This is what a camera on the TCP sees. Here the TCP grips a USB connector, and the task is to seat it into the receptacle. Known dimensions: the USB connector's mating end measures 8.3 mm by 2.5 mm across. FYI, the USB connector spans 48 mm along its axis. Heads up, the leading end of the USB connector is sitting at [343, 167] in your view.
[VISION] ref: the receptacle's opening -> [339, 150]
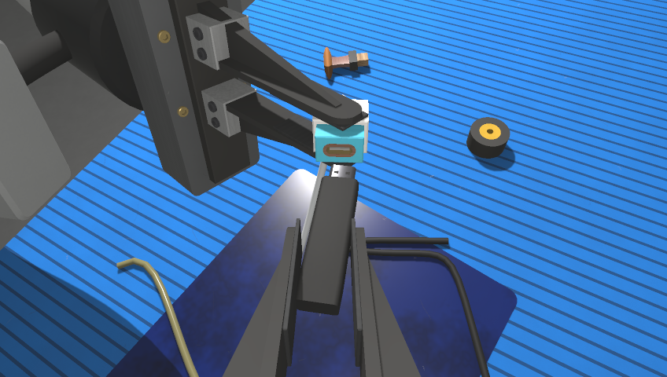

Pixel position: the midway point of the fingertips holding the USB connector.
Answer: [326, 236]
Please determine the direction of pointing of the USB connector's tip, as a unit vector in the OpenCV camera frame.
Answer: [0.16, -0.77, 0.62]
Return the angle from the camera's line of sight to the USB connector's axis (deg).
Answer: 49
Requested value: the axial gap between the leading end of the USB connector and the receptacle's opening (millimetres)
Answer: 5.3
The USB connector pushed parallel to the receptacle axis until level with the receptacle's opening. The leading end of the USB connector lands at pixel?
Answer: [344, 158]
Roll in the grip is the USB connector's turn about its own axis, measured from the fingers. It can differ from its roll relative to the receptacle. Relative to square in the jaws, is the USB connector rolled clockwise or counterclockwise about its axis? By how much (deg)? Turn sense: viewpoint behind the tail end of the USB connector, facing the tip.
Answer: 1° counterclockwise
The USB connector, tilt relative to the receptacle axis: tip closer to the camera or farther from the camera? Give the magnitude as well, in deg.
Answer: 12° closer
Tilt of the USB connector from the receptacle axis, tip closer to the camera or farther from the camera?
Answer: Closer
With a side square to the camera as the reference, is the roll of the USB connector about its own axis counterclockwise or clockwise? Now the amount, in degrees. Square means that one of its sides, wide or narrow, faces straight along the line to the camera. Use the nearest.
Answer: 8° counterclockwise
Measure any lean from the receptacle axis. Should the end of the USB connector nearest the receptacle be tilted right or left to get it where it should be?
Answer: left
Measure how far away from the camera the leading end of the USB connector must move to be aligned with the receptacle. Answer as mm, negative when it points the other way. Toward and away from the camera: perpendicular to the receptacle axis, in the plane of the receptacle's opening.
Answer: -3.0
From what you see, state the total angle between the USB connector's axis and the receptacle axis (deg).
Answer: 13
